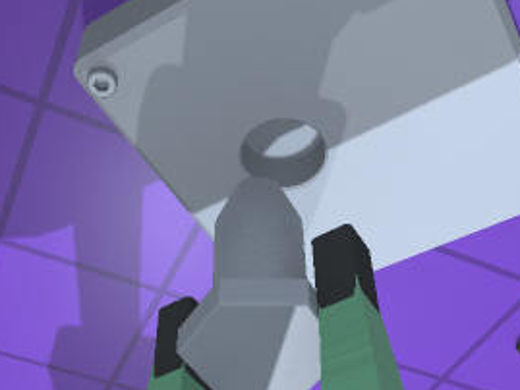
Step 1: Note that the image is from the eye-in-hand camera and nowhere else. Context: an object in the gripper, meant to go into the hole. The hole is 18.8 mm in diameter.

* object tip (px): (257, 196)
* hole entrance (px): (283, 156)
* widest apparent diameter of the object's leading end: 51 px
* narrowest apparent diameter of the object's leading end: 40 px
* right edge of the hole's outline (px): (325, 155)
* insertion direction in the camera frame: [0.02, -0.73, 0.68]
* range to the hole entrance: 19.1 cm
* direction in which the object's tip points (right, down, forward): [0.00, -0.72, 0.69]
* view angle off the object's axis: 39°
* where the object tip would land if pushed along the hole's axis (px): (257, 166)
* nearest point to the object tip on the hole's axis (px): (284, 185)
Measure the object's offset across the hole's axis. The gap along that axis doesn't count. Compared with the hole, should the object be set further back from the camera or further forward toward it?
Further forward
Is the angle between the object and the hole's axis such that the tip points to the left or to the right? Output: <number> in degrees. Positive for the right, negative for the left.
-1
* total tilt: 1°
